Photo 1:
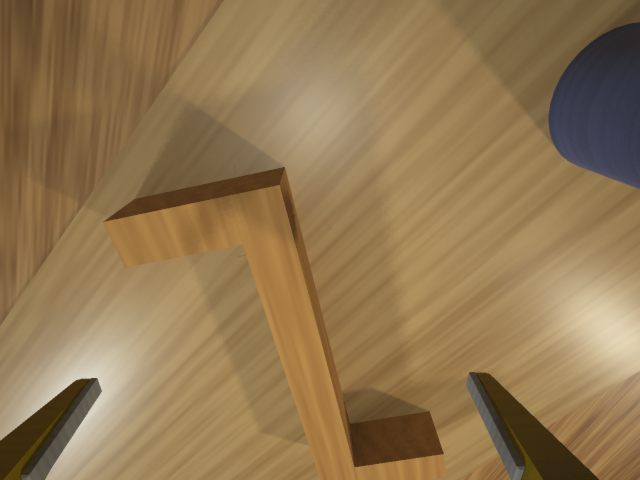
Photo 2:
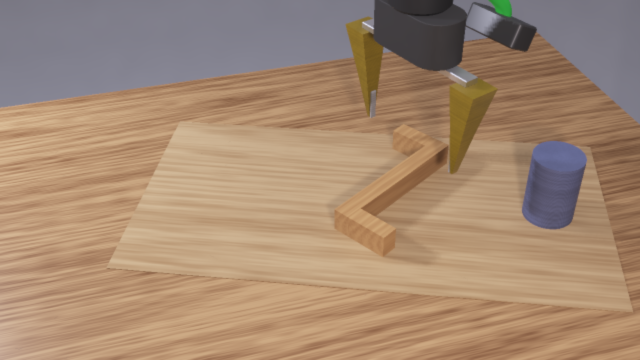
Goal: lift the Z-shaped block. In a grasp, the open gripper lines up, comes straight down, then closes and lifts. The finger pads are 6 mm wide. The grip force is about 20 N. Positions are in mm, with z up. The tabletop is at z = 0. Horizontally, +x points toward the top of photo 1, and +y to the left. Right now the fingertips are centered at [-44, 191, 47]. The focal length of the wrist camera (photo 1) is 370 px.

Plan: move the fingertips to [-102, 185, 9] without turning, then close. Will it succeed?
Yes

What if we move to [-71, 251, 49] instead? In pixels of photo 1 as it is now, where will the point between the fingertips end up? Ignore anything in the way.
[98, 449]
